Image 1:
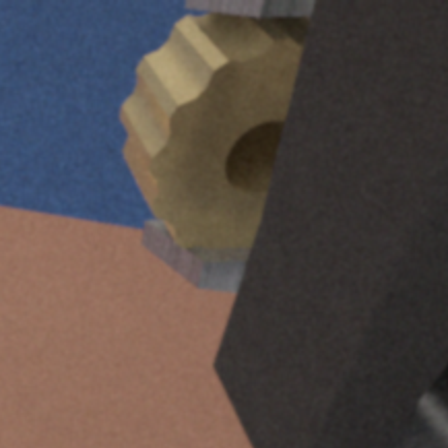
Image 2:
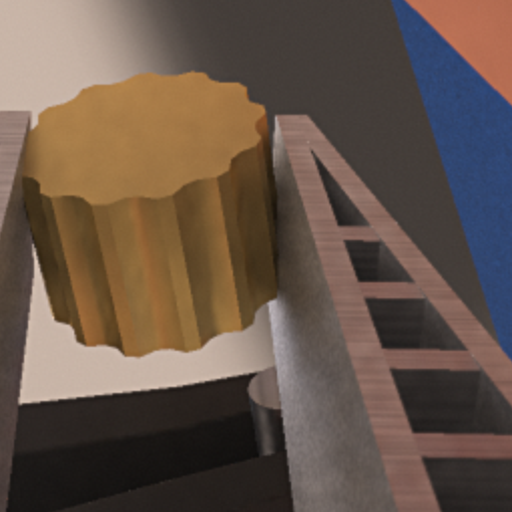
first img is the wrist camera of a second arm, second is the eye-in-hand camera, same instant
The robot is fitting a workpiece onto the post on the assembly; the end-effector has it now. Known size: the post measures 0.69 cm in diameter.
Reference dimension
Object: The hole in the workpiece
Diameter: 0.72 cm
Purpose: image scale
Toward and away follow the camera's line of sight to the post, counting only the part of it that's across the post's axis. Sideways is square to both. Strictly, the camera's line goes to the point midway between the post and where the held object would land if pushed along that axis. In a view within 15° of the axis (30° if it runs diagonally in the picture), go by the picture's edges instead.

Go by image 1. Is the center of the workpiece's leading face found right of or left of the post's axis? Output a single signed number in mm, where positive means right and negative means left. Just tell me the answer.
5.2
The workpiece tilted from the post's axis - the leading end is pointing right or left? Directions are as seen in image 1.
left
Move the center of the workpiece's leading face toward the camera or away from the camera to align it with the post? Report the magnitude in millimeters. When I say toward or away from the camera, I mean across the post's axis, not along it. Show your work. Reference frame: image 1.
Image 1: leading end at [263, 158], post at [305, 296]
Image 2: leading end at [166, 279], post at [285, 385]
Let g be the gap along the axis, d the offset away from image 1's camera, and s the offset to the right in image 1
s ≈ 5.2 mm
In image 1 it looks 13.7 mm out along the axis: 0.65 g - 0.76 d + 0.03 s = 13.7
In image 2 it looks -9.1 mm across the axis (right is positive): 0.65 d - 0.76 s = -9.1
Solving: g = 11.6 mm, d = -7.9 mm
=> away, 7.9 mm
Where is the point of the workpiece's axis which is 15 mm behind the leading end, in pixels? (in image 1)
[222, 106]
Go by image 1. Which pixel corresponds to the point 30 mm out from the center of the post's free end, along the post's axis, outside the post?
[201, 173]
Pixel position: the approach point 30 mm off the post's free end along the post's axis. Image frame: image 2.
[240, 89]
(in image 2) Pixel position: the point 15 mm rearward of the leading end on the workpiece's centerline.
[139, 137]
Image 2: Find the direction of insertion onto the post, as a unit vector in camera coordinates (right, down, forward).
[0.18, 0.88, 0.44]
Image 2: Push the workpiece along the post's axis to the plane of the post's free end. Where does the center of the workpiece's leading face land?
[186, 381]
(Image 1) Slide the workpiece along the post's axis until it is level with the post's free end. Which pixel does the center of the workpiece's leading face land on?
[312, 206]
